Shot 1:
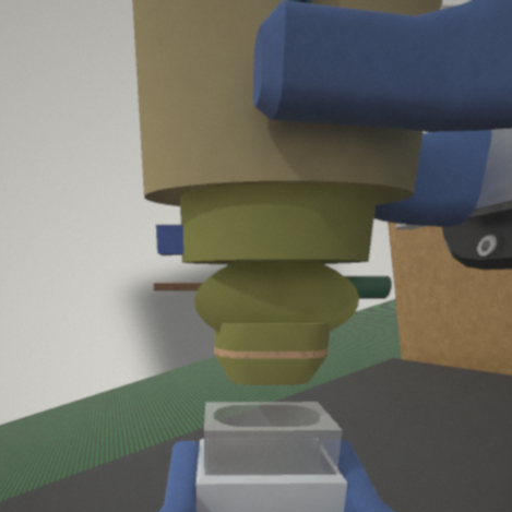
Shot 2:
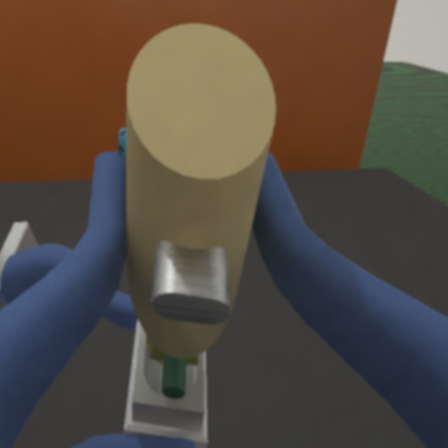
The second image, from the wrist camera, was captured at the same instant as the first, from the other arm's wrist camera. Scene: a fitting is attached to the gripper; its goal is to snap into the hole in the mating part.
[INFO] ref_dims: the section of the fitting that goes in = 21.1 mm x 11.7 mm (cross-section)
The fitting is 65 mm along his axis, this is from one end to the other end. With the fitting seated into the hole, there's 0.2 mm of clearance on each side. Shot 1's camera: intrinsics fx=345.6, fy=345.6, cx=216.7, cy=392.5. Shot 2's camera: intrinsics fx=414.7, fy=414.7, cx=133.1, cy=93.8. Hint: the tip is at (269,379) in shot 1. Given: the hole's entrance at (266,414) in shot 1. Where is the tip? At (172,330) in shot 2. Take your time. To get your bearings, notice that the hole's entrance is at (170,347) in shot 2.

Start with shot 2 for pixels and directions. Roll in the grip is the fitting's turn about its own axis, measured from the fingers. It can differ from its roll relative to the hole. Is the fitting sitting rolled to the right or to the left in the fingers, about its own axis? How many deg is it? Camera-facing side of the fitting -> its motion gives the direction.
Left, 7.8°

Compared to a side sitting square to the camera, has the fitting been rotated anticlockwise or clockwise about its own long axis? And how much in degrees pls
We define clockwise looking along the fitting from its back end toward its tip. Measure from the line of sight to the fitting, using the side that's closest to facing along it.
Anticlockwise, 3.3°

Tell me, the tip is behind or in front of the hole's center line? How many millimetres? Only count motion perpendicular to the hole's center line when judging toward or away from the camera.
0 mm

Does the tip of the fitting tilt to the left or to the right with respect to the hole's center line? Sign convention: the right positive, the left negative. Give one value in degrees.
-0.1
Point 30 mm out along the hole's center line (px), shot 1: (273,253)
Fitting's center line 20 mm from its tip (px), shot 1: (274,269)
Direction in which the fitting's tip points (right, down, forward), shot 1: [0.00, 0.95, 0.30]
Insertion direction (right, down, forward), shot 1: [0.00, 0.95, 0.30]
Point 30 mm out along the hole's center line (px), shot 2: (179,265)
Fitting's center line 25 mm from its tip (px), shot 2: (180,257)
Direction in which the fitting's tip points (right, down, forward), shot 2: [-0.01, 0.86, 0.51]
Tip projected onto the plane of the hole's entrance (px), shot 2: (170,347)
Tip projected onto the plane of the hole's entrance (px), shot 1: (267,414)

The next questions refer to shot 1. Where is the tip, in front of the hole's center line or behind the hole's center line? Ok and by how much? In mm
0 mm
